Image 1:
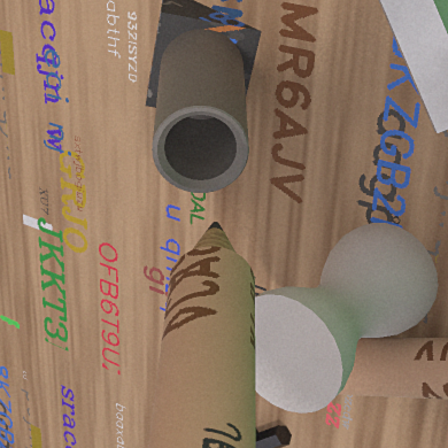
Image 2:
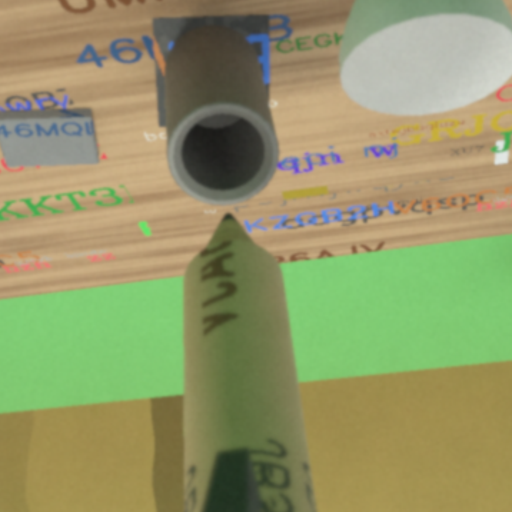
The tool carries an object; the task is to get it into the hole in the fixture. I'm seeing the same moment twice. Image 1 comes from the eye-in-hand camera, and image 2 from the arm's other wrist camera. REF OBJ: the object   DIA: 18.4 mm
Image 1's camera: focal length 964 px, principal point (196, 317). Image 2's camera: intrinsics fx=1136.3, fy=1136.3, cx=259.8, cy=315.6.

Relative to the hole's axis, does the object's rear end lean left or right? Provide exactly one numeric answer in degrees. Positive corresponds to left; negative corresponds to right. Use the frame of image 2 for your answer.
1
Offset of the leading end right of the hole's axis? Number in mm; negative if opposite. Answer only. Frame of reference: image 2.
-0.6
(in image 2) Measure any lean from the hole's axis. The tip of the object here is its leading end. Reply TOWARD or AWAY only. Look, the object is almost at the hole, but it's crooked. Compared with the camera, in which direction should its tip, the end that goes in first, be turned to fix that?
AWAY
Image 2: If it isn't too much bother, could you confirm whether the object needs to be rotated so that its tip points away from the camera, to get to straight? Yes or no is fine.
Yes
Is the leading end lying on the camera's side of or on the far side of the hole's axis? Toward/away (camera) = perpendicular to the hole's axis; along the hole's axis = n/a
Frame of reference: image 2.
Camera's side
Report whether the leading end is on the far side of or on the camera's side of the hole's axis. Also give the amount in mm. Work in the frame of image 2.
Camera's side, 3.8 mm
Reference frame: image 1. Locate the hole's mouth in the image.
(200, 151)
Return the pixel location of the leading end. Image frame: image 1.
(215, 224)
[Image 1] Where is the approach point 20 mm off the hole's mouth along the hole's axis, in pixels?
(199, 188)
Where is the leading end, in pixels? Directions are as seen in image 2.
(228, 216)
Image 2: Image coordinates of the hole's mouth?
(223, 155)
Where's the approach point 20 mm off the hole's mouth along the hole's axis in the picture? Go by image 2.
(228, 194)
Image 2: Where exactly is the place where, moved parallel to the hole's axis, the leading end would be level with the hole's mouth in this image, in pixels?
(219, 141)
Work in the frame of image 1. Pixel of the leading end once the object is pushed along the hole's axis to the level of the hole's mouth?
(214, 150)
